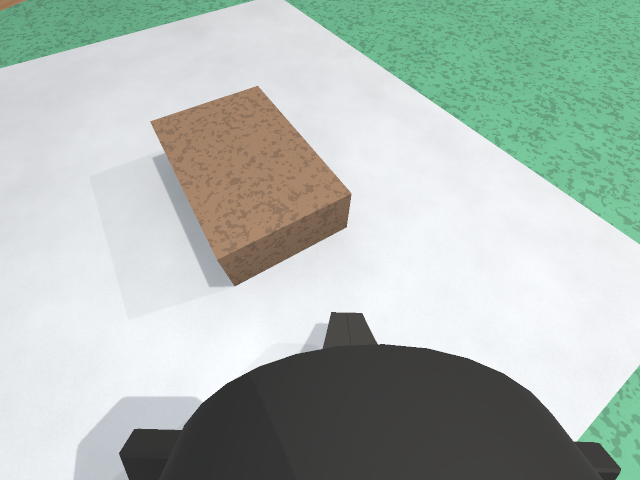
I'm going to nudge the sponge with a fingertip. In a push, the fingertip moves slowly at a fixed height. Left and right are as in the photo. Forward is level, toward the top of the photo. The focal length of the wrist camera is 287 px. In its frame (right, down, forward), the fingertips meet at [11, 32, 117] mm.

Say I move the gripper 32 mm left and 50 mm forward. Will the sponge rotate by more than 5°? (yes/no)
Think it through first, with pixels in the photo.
The push goes from [346, 317] to [276, 217].
In the photo, it goes mostly up.
The center of mass is at [247, 174].
The push's line passes through the center of mass.
Pushing up, through the center of mass, slides it with almost no turn.
Answer: no
